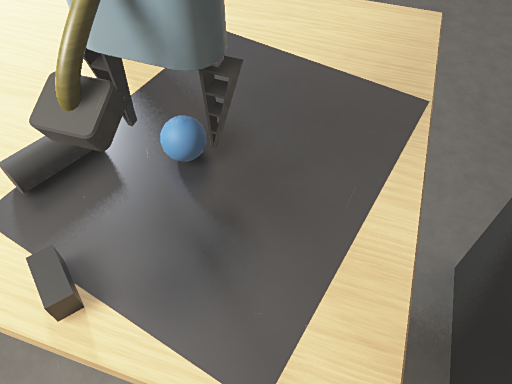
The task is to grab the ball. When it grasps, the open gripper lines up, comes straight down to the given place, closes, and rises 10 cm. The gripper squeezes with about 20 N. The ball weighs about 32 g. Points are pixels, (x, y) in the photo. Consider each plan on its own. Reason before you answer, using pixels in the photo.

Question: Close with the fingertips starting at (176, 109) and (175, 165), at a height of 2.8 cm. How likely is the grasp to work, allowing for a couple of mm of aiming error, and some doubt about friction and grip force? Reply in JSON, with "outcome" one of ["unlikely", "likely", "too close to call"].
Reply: Way in: clear.
The fingers overlap it by 1.9 cm from their tips.
Width at the pads: 4.4 cm
Once gripped, the pads press on it about 10° from head-on.
Weight: about 32 g
Center of mass: (183, 138), 0.7 cm horizontally from the middle of where it's gripped
The pads can hold that.
Answer: {"outcome": "likely"}

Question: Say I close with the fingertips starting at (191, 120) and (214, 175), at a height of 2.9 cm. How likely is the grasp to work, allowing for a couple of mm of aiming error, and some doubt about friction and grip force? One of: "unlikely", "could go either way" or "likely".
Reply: Way in: a finger hits the ball at (186, 117).
Answer: unlikely

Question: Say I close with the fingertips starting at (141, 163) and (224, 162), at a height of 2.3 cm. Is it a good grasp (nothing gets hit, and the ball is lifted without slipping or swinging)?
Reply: Way in: clear.
Between the pads: nothing. They close 0.6 cm to the side of it.
Answer: No

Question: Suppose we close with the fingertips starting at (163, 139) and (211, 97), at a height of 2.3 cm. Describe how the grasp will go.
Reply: Way in: a finger hits the ball at (163, 131).
Answer: A finger hits the ball on the way in.

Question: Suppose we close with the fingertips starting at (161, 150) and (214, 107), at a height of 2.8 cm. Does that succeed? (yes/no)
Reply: Way in: clear.
The fingers overlap it by 1.8 cm from their tips.
Width at the pads: 4.4 cm
Once gripped, the pads press on it about 10° from head-on.
Weight: about 32 g
Center of mass: (183, 138), 0.2 cm horizontally from the middle of where it's gripped
The pads can hold that.
Answer: yes
